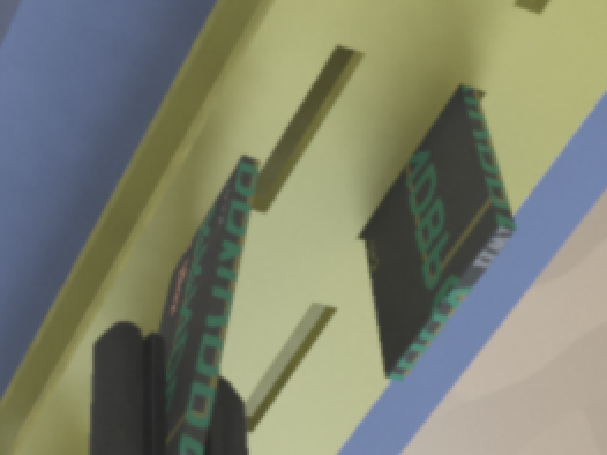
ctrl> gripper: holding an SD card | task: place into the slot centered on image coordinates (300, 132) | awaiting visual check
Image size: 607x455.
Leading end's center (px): (214, 217)
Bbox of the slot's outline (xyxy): [238, 44, 365, 214]
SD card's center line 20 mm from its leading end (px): (176, 388)
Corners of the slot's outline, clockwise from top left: (336, 44), (365, 53), (266, 214), (238, 206)
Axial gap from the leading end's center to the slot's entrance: 3.3 mm
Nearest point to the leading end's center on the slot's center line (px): (302, 154)
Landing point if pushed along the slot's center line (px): (214, 195)
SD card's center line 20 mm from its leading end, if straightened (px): (218, 375)

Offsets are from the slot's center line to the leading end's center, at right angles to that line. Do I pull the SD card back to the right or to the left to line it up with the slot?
right

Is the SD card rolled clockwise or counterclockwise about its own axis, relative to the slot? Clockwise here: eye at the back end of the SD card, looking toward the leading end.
Counterclockwise

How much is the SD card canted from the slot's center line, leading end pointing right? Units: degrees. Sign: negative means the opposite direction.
12

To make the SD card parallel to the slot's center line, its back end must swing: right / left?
Right

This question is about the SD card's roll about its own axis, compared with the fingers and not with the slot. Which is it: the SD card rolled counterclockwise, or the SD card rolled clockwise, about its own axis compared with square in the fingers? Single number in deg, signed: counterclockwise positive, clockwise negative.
25

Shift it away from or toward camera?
Toward

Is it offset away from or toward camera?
Away

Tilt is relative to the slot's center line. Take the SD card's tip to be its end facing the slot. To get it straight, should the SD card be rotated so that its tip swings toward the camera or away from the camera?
Away from the camera

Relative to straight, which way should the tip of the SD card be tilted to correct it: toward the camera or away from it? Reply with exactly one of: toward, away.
away
